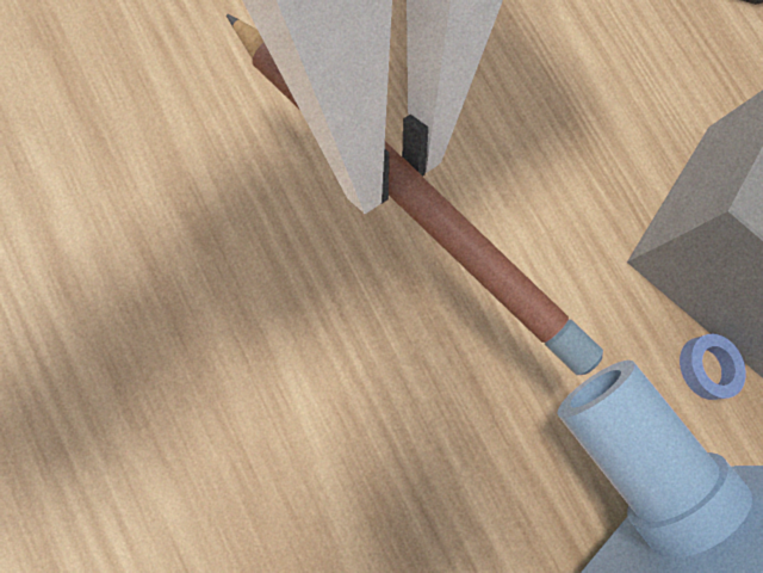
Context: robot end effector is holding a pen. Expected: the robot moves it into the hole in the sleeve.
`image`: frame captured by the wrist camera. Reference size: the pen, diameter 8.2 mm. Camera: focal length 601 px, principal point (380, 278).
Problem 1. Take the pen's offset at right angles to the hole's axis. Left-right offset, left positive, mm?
-2.7 mm

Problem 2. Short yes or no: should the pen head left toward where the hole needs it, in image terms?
Yes

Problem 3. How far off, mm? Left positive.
-2.7 mm

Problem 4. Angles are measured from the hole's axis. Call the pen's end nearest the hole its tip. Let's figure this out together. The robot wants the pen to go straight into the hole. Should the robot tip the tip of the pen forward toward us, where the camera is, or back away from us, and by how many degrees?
Forward toward us, 4.6 degrees.

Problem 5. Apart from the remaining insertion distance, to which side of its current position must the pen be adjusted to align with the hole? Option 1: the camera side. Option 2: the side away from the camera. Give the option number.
2

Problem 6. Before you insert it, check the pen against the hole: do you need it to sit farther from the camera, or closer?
Farther

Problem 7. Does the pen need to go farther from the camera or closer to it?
Farther from the camera, by 2.2 mm.

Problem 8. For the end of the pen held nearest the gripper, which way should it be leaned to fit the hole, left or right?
right

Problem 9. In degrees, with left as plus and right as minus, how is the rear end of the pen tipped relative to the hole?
+7.4°

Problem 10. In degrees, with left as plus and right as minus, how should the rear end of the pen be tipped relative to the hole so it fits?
-7.4°
